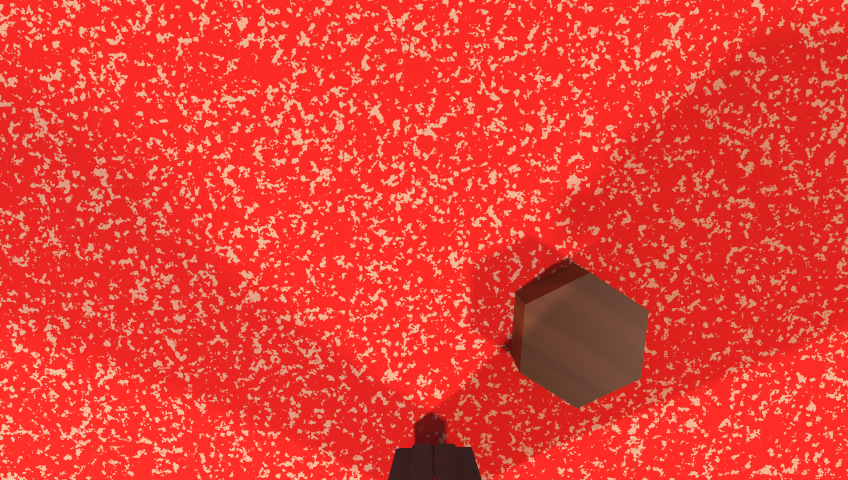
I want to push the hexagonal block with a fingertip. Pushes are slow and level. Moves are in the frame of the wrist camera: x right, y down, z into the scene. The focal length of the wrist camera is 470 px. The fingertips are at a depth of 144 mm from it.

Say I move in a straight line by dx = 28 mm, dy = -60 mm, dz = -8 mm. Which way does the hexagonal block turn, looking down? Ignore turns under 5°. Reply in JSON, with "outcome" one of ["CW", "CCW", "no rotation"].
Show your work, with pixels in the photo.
The push goes from (434, 477) to (532, 283).
In the photo, it goes mostly up.
The center of mass is at (575, 333).
The push's line passes left of the center of mass.
Pushing up, left of the center of mass, turns it clockwise.
Answer: {"outcome": "CW"}
